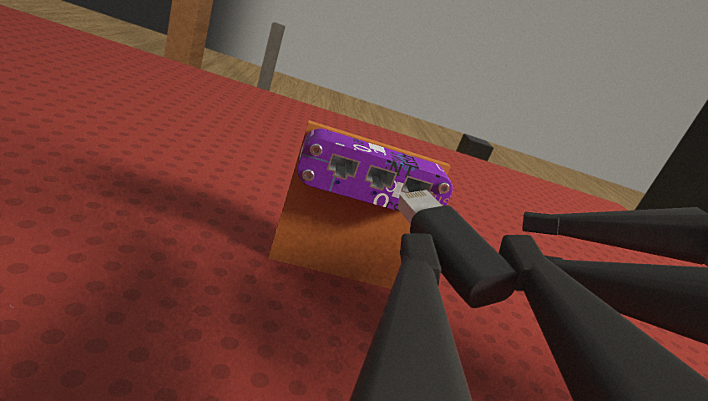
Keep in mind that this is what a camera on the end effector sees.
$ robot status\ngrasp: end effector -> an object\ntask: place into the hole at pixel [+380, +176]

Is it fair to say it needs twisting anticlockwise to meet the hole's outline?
No
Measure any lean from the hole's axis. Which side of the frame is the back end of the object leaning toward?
Right
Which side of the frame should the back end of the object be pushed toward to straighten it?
Left
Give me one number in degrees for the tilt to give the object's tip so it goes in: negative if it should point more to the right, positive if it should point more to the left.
-14°
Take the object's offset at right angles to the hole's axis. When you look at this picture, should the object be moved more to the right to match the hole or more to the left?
left
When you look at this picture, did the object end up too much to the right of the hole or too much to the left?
right
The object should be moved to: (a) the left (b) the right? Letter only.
a
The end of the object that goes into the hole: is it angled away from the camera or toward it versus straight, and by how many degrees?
Toward the camera, 14°
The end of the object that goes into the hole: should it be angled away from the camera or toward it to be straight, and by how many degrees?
Away from the camera, 14°
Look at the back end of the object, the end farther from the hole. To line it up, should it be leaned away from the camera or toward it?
Toward it
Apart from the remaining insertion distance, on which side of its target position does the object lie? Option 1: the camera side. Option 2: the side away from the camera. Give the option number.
1
